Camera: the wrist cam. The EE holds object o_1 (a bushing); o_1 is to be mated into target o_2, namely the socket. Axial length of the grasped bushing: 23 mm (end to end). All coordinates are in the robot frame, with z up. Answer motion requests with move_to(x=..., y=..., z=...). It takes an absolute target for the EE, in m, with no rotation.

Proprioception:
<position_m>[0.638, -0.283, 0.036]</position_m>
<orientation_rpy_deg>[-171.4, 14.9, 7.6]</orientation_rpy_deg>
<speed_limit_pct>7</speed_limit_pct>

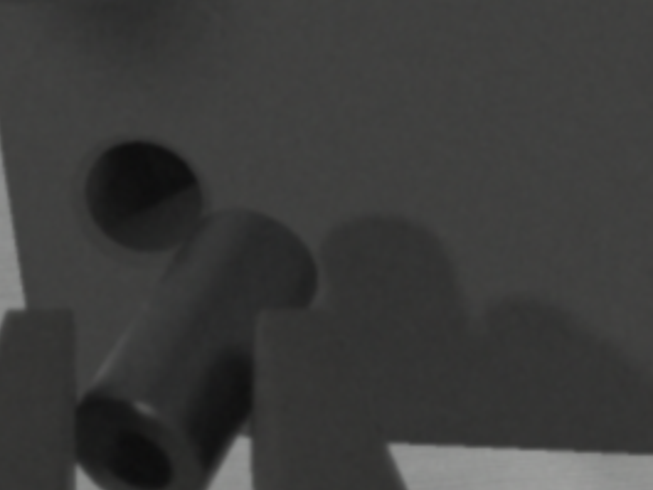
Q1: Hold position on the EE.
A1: move_to(x=0.638, y=-0.283, z=0.036)
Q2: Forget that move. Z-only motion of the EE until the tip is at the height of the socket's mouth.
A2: move_to(x=0.638, y=-0.283, z=0.016)
